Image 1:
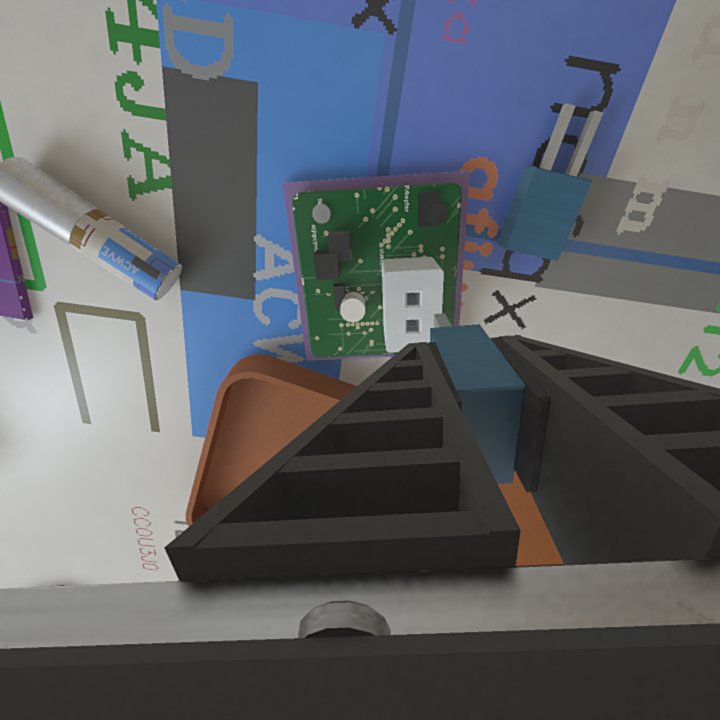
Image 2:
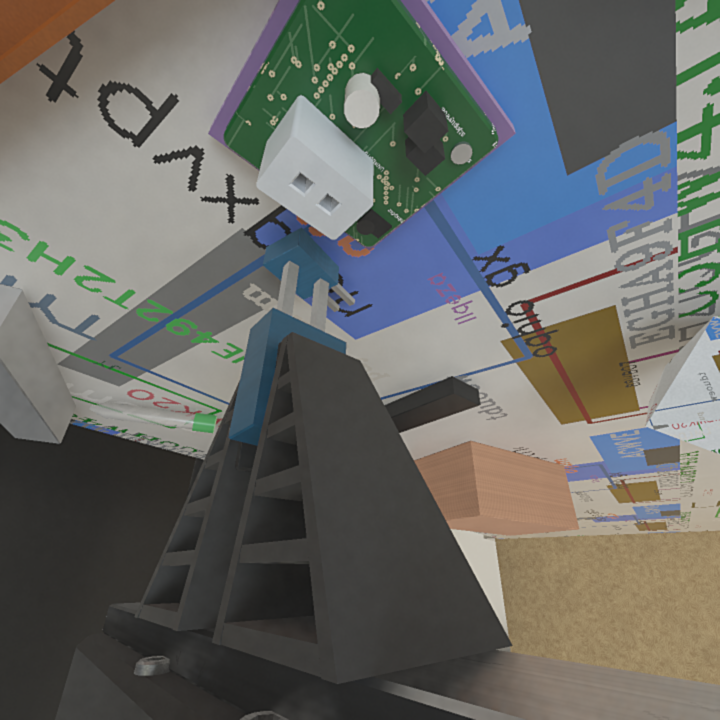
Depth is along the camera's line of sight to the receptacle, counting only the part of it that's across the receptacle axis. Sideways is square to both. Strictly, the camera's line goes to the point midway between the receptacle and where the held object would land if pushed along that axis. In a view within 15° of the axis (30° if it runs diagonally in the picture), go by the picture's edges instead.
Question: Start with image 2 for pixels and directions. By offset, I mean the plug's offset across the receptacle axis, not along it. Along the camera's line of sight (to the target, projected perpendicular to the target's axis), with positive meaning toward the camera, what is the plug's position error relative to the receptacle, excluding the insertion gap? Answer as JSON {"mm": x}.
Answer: {"mm": -4.1}
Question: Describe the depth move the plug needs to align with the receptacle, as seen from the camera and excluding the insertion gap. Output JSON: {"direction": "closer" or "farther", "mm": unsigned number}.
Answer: {"direction": "closer", "mm": 4.1}
